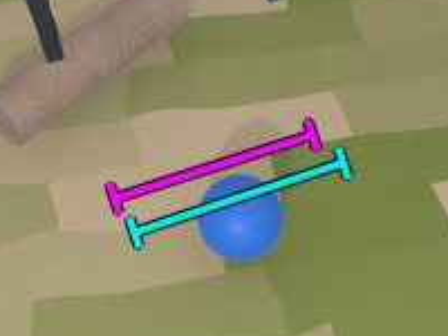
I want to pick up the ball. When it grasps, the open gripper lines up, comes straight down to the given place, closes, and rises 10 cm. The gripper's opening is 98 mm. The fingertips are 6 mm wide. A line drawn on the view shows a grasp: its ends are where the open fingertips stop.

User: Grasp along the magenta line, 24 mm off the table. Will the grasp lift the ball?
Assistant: No.
